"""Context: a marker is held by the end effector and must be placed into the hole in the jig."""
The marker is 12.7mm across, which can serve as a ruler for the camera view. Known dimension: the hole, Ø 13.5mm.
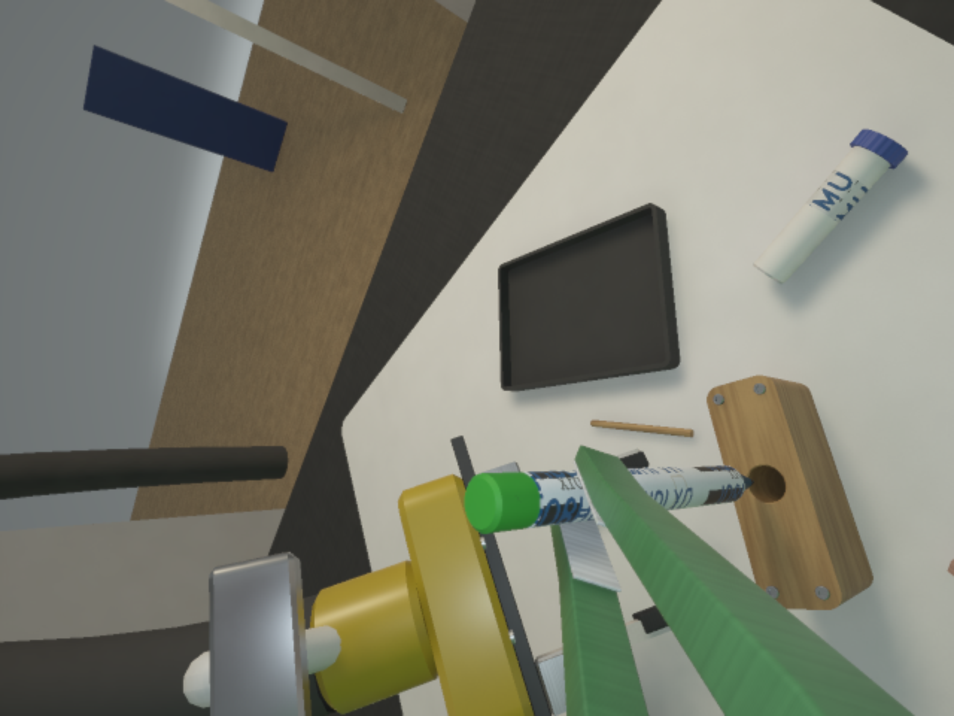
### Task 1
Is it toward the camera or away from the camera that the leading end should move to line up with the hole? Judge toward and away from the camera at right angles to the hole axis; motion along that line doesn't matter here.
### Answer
toward
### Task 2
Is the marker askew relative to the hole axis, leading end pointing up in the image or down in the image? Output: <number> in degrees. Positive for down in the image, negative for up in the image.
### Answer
1
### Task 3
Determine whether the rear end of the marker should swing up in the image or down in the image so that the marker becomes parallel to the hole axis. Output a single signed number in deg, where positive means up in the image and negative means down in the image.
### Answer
-1
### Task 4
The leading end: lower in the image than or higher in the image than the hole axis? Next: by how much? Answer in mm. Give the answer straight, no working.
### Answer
higher, 1.4 mm
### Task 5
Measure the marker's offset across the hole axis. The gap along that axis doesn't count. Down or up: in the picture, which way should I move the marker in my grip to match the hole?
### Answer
down
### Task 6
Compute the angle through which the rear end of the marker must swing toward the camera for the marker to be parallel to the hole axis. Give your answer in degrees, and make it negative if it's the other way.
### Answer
1
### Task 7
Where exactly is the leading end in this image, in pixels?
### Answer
(752,481)
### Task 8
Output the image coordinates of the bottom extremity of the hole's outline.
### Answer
(770,502)
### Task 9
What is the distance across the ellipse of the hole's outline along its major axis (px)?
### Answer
41 px
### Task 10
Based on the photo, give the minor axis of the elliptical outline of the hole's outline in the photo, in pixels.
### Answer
35 px
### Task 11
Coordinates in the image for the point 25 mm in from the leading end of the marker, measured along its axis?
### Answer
(721,484)
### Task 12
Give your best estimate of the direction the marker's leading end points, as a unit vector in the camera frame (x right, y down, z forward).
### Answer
[0.77, 0.13, 0.63]
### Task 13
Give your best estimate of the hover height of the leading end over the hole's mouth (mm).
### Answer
2.3 mm
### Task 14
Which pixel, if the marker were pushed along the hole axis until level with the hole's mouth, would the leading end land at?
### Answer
(755,481)
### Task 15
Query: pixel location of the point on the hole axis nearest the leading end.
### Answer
(763,484)
